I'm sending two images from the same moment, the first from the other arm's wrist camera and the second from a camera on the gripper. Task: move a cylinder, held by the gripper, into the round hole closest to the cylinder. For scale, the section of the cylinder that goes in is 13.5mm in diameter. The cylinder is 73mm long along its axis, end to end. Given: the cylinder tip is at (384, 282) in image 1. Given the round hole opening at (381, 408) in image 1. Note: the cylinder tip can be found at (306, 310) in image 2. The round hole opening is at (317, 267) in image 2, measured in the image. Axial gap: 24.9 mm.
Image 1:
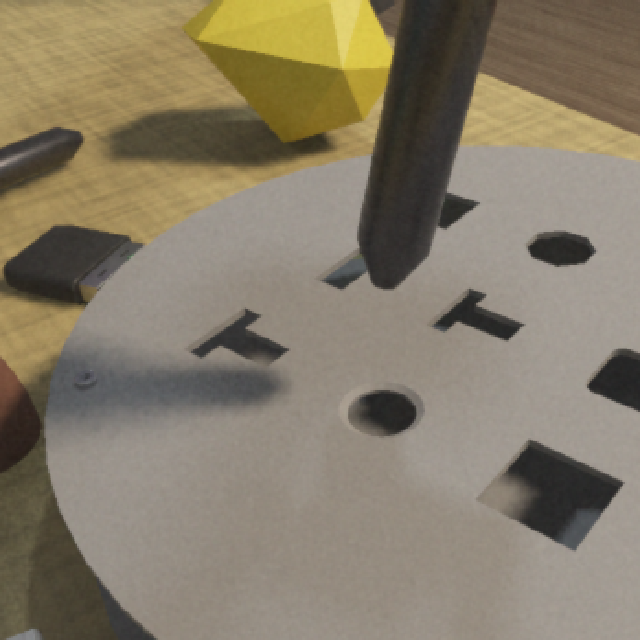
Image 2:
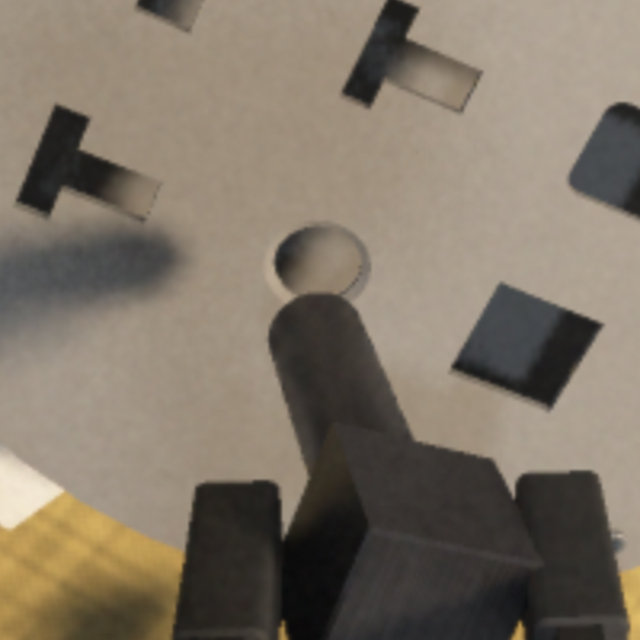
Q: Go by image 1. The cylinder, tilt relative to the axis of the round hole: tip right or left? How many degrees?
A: Left, 12°
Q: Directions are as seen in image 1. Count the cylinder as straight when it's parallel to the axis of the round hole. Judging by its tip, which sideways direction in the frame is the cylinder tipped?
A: Left
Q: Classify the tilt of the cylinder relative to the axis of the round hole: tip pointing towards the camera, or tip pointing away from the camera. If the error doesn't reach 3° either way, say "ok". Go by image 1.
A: ok
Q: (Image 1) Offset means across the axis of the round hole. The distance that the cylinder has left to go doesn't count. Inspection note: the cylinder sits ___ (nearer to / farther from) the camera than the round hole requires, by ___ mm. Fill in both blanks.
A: Farther from, 7 mm
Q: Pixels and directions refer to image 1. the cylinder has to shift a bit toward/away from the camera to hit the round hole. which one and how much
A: toward, 7 mm
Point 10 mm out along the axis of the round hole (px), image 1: (380, 369)
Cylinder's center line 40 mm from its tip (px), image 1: (437, 54)
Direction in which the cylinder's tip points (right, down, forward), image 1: [-0.18, 0.73, 0.66]
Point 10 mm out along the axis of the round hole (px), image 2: (315, 299)
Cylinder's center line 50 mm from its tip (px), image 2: (377, 502)
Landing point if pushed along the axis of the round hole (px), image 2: (312, 227)
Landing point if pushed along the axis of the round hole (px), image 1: (385, 385)
